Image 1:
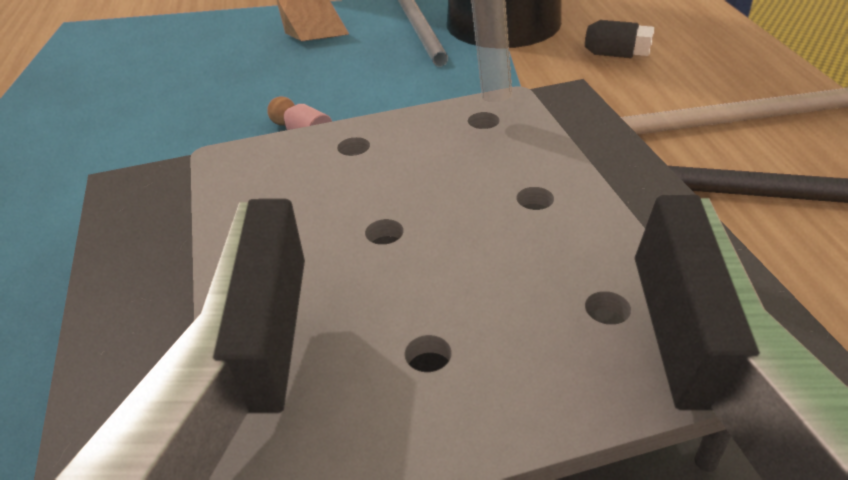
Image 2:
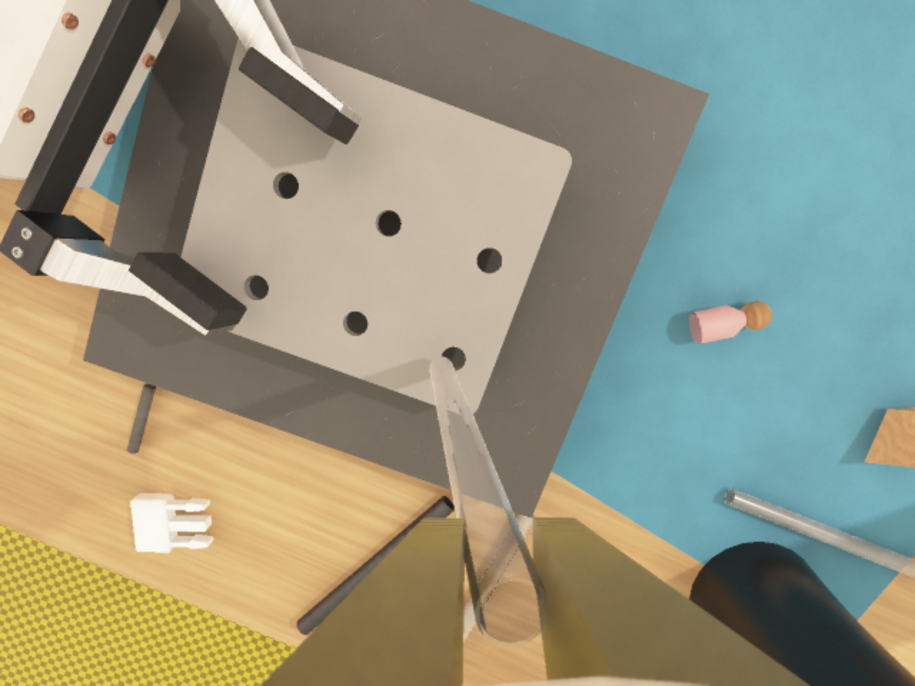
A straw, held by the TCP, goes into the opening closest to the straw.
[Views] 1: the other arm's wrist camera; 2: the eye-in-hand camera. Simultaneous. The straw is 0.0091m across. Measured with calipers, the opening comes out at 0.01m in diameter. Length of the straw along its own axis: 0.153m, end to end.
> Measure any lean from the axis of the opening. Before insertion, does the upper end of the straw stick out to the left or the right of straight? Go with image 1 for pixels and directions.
left
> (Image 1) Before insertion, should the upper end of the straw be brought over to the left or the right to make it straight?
right
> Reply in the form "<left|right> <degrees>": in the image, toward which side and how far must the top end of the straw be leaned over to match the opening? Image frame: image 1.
right 6
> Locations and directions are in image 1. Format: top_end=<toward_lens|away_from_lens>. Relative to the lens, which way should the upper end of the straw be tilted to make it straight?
top_end=toward_lens
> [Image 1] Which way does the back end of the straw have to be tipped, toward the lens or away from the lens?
Toward the lens
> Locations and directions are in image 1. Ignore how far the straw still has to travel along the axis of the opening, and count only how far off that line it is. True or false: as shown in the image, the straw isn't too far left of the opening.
True
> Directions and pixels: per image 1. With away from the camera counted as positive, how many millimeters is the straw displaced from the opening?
-2.2 mm
